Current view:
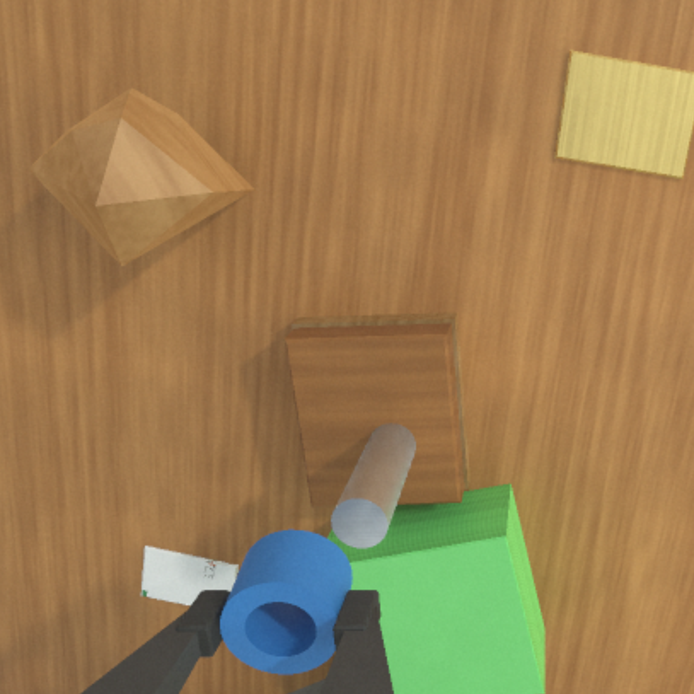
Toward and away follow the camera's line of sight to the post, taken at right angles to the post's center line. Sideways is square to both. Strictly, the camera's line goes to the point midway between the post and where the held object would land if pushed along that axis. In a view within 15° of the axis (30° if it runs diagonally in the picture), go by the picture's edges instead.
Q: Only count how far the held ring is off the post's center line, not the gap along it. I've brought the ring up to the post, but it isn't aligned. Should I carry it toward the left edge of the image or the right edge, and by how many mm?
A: The right edge, 7.9 mm
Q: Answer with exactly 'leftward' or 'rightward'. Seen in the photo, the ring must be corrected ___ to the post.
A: rightward
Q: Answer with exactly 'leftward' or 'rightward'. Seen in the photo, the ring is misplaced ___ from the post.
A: leftward
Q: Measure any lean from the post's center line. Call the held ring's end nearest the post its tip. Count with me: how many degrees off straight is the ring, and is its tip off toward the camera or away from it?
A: 2 degrees, toward the camera.
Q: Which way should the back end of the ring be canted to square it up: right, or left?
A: It should be canted left.
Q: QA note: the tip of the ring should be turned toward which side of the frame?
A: Right
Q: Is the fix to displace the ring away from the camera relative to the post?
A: No
